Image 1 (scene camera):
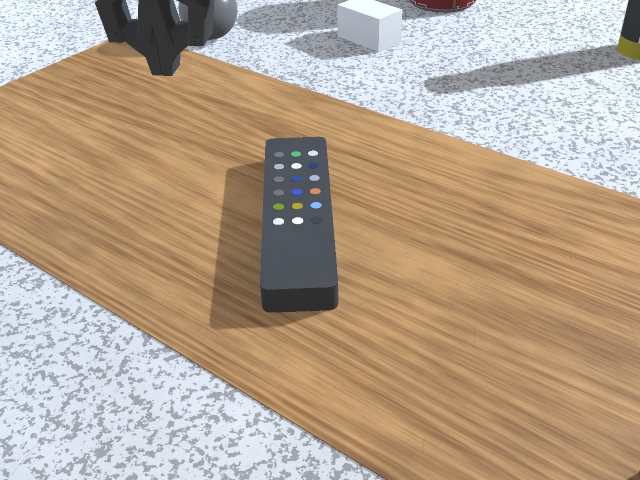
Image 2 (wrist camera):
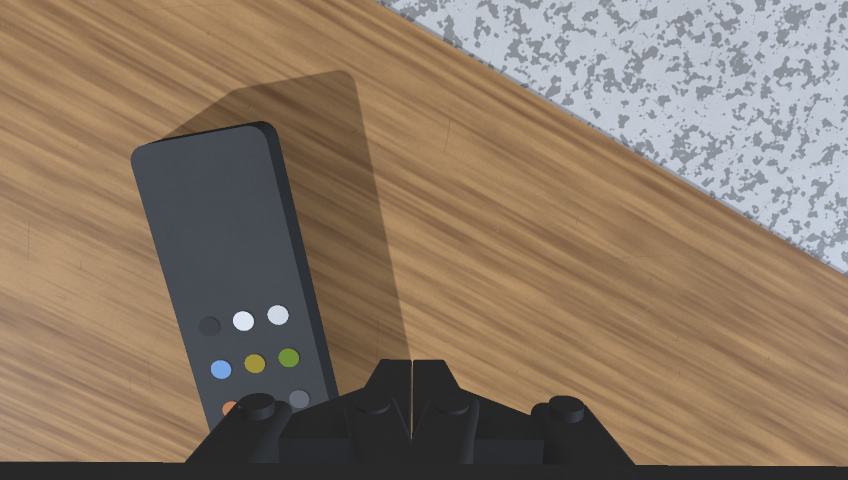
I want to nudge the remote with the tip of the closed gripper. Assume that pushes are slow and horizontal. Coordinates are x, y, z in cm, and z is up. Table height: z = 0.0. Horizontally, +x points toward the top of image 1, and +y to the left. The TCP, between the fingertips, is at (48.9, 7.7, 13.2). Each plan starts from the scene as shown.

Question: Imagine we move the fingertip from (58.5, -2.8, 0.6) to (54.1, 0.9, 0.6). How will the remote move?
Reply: It slides, and turns counterclockwise by about 20° (seen from above).

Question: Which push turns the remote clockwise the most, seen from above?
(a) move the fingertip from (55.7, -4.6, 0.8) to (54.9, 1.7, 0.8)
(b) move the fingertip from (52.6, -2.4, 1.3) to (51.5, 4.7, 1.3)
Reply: (b)

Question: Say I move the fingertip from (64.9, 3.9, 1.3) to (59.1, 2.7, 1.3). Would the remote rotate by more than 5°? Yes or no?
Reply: No

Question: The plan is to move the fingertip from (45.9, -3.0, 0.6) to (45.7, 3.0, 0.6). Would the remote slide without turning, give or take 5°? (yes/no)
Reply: no

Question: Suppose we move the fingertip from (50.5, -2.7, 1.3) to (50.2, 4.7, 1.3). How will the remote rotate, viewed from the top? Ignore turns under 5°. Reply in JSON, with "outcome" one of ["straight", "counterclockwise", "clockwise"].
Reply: {"outcome": "clockwise"}

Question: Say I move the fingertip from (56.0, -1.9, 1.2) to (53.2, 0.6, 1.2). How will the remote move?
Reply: It slides along with almost no turn.
